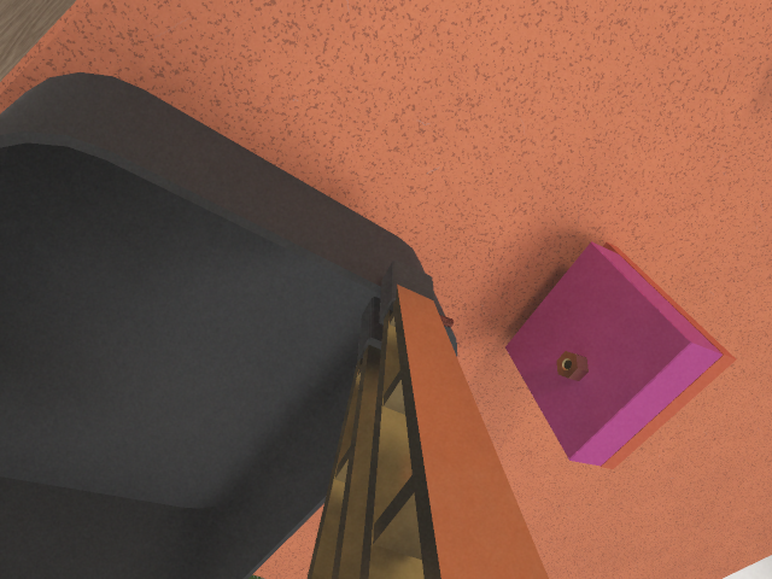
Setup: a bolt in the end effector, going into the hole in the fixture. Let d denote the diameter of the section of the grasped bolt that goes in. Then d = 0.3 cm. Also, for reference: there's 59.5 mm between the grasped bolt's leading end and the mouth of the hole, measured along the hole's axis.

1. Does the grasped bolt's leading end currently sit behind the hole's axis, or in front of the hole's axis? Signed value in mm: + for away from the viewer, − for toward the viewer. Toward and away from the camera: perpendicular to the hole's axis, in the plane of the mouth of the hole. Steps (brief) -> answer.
Leading end at (451, 323), hole at (566, 364)
Gap along the axis ≈ 59.5 mm
Pushed straight in, it lands at (576, 361)
Its miss has a component of 9.0 px toward the viewer
Scale that way ≈ 2.05 px/mm
Offset = 9.0 / 2.05 = 4.4 mm
Answer: -4.4
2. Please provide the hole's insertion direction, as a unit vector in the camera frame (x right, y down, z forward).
[0.85, 0.27, 0.45]
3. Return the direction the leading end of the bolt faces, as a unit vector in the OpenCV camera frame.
[0.81, 0.28, 0.51]
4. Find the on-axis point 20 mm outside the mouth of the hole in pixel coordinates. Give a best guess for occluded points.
(528, 353)
